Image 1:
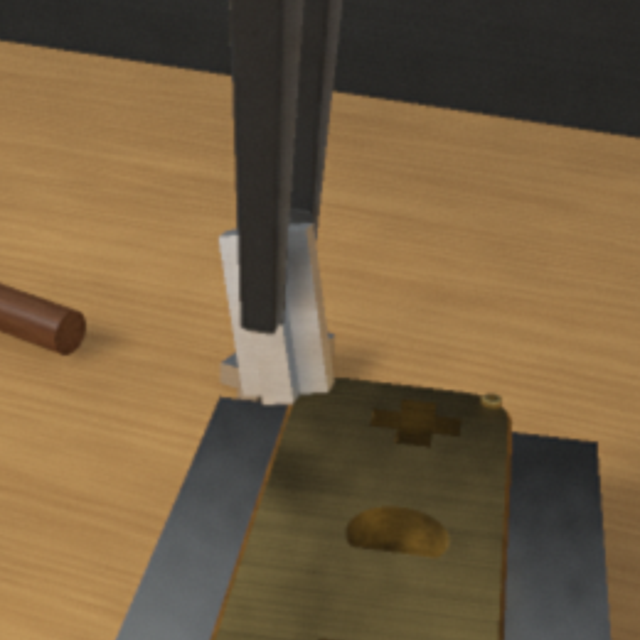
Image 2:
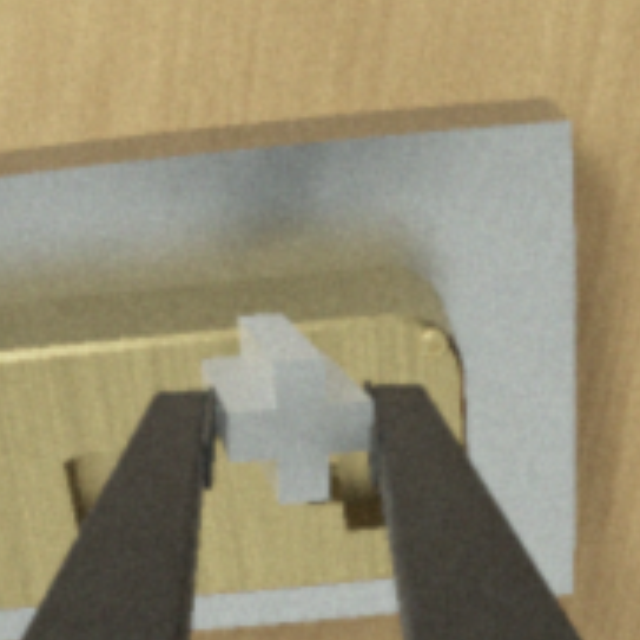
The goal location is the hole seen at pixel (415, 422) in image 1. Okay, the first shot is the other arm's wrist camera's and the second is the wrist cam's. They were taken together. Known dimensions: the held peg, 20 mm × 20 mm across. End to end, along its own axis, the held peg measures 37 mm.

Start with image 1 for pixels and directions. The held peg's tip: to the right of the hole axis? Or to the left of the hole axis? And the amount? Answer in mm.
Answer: left, 30 mm
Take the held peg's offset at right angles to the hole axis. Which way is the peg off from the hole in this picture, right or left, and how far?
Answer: Left, 30 mm
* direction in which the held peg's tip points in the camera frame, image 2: [-0.16, -0.20, 0.97]
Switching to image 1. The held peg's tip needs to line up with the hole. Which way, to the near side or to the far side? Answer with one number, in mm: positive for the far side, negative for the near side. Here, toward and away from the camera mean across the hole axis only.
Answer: 13
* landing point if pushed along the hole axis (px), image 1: (286, 440)
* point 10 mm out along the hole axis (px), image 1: (419, 386)
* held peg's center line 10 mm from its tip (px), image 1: (282, 347)
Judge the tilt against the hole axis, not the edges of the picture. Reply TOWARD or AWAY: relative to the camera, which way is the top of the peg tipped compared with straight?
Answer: AWAY
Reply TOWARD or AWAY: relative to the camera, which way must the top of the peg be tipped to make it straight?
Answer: TOWARD
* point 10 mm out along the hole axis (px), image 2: (367, 507)
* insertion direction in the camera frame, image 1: [-0.05, 0.87, 0.48]
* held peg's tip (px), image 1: (288, 389)
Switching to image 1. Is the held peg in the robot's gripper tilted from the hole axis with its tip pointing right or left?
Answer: right
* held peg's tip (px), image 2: (263, 375)
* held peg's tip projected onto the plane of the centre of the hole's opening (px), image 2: (263, 342)
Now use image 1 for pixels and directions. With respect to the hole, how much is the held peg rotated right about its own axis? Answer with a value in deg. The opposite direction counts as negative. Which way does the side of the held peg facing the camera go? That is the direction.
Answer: -4
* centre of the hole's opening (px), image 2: (363, 479)
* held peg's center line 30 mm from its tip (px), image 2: (292, 418)
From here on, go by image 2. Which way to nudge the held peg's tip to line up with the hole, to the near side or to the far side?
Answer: far side
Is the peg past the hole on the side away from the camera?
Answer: No
